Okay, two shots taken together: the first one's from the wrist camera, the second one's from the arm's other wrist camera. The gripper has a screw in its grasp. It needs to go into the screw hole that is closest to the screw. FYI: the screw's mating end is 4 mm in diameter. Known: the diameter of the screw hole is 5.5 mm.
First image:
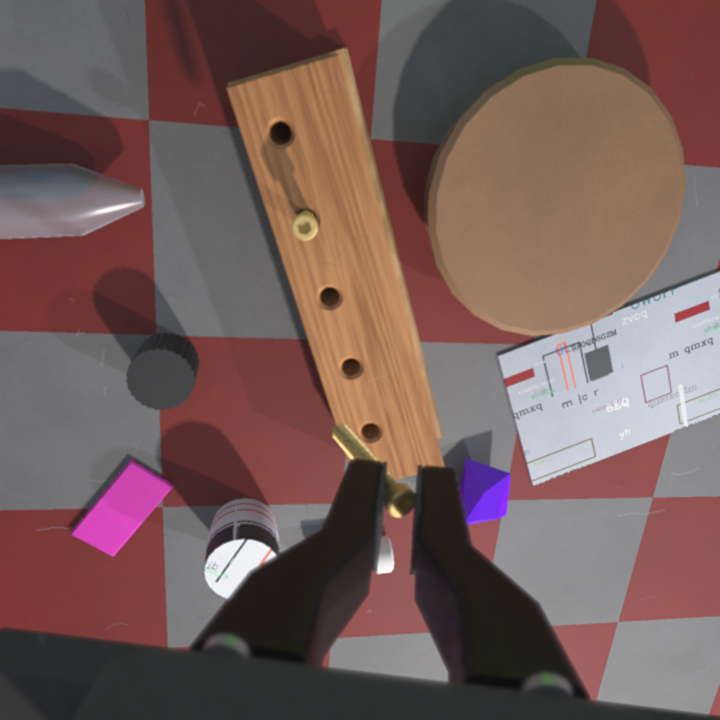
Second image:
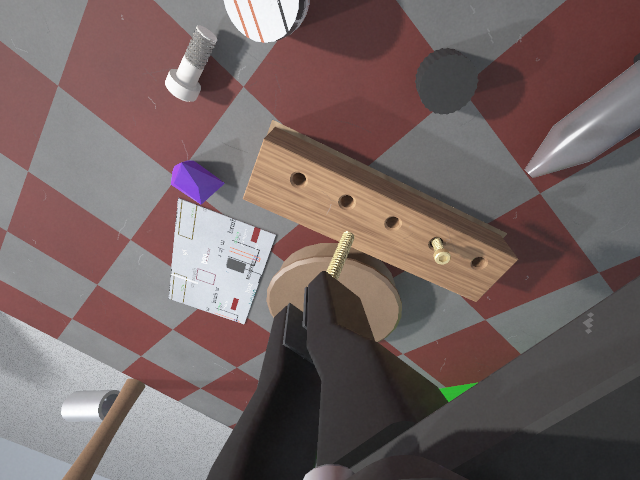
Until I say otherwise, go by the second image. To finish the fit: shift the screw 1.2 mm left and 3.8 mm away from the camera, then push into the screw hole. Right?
No. Swing the screw's tail end 15° right and 17° towards the camera, pivoting on its tip. Then make that move, and slide it straight in.
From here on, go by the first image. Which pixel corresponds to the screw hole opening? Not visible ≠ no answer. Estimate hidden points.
[351, 368]
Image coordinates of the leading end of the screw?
[339, 430]
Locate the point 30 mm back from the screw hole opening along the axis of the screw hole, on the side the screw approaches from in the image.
[354, 418]
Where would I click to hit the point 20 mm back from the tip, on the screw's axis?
[378, 475]
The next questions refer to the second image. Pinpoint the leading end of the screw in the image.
[349, 235]
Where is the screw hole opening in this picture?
[347, 202]
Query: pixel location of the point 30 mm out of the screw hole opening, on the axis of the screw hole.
[345, 240]
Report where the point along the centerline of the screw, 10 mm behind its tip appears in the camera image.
[339, 259]
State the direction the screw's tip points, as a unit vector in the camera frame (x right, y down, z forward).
[0.35, -0.71, 0.62]
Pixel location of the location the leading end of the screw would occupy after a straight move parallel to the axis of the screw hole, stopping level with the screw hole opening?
[350, 193]
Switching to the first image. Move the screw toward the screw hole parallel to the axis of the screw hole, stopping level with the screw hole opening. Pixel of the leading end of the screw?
[337, 373]
